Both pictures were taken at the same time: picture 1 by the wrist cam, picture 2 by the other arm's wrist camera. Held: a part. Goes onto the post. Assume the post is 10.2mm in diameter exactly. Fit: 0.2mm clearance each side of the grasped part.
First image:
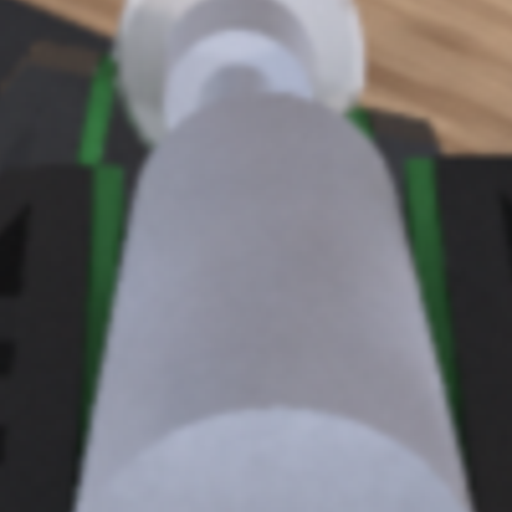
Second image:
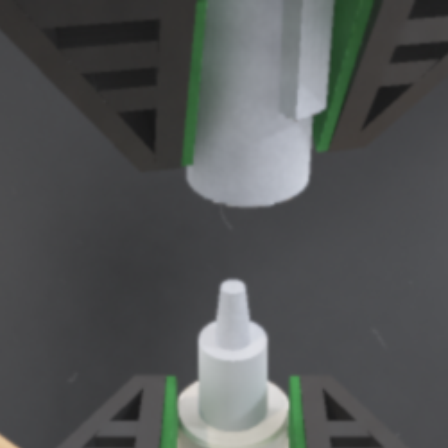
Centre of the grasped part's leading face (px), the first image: (265, 219)
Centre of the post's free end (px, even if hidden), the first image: (237, 134)
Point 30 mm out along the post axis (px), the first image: (234, 276)
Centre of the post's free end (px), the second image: (232, 286)
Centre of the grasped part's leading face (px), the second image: (247, 177)
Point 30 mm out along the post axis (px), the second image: (232, 44)
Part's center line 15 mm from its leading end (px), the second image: (249, 41)
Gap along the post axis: 15.5 mm
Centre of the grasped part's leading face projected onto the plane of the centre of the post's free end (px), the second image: (246, 290)
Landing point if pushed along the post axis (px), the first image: (263, 152)
